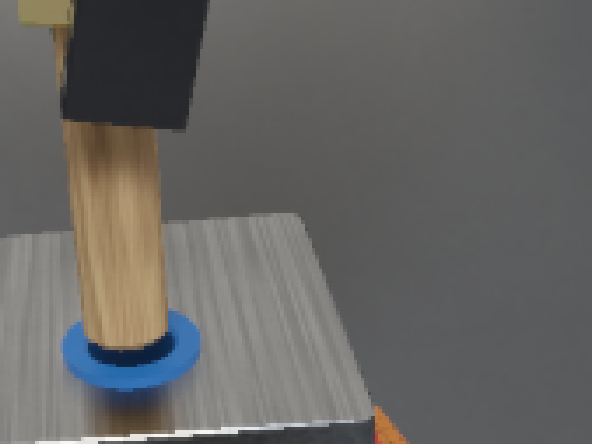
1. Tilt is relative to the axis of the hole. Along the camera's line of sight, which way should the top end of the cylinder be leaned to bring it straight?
Toward the camera

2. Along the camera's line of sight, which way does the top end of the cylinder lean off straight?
Away from the camera

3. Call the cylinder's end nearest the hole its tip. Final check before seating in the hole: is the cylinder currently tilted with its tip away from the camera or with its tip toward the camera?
It is tilted with its tip 5° toward the camera.

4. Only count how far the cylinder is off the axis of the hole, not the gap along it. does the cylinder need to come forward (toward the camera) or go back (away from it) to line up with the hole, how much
back, 4.7 mm

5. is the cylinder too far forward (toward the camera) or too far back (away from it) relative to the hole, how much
too far forward, 4.7 mm

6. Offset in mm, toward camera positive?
4.7 mm
